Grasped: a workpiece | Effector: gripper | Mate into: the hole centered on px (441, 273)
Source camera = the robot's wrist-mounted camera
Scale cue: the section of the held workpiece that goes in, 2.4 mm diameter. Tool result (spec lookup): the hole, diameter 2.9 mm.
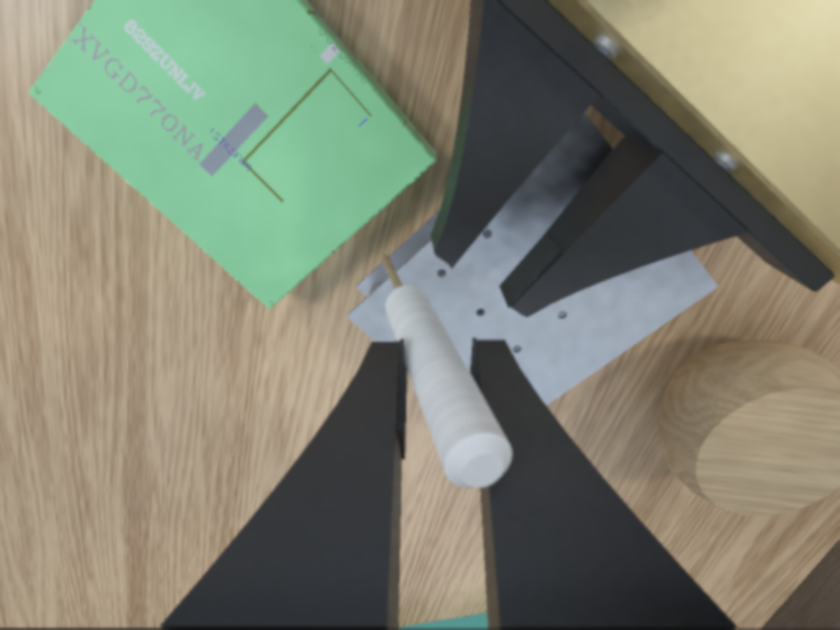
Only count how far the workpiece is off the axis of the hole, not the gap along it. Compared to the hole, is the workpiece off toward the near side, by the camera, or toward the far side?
Toward the near side, 5.5 mm.
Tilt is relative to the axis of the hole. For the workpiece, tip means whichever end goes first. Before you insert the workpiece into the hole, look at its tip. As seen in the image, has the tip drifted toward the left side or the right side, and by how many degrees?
The left side, 14 degrees
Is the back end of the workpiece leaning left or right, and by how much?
Right, 14°
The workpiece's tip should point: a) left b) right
b
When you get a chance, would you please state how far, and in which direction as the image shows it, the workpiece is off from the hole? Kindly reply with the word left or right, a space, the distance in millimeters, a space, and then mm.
left 17.7 mm
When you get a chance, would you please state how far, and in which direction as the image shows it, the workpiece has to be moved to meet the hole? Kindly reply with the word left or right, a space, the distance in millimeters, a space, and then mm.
right 17.7 mm
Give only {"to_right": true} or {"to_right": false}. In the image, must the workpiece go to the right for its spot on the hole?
{"to_right": true}
